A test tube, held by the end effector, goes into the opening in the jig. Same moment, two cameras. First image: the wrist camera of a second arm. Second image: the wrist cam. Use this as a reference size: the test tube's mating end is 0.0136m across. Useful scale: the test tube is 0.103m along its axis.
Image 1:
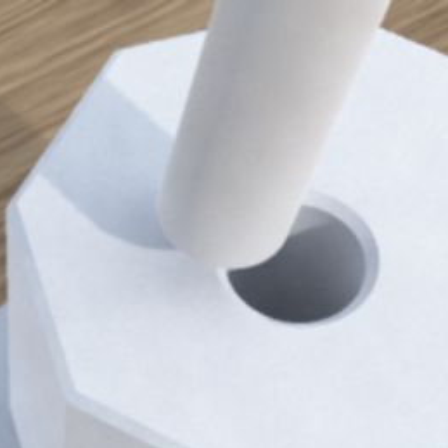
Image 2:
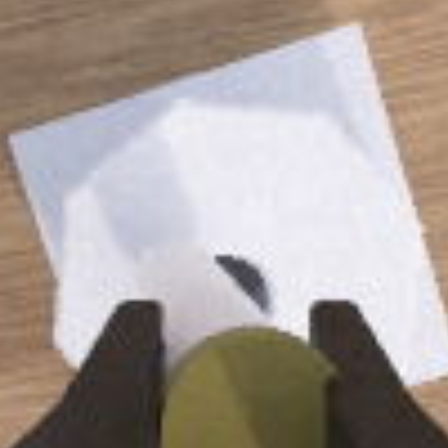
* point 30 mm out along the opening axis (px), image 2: (220, 331)
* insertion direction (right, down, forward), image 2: [0.00, -0.17, 0.98]
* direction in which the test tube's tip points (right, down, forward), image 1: [-0.07, 0.43, 0.90]
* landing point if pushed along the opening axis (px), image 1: (214, 247)
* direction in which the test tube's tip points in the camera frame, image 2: [-0.11, -0.17, 0.98]

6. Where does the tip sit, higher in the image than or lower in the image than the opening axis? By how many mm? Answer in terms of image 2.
4 mm higher

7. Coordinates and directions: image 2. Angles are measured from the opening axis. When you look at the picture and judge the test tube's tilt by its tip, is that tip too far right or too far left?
The tip is too far left.

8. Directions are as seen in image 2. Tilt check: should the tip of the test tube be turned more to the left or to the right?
right
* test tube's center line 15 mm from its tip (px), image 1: (257, 119)
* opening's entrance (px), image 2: (224, 301)
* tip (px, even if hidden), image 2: (176, 281)
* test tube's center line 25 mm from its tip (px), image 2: (188, 302)
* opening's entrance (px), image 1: (296, 256)
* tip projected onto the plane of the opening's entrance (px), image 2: (177, 276)
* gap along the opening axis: 5 mm

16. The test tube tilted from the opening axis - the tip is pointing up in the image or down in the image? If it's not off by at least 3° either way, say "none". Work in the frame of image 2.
none

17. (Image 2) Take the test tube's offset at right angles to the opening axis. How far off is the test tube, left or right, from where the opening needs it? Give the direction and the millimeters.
7 mm left
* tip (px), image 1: (220, 218)
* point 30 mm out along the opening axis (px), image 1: (354, 61)
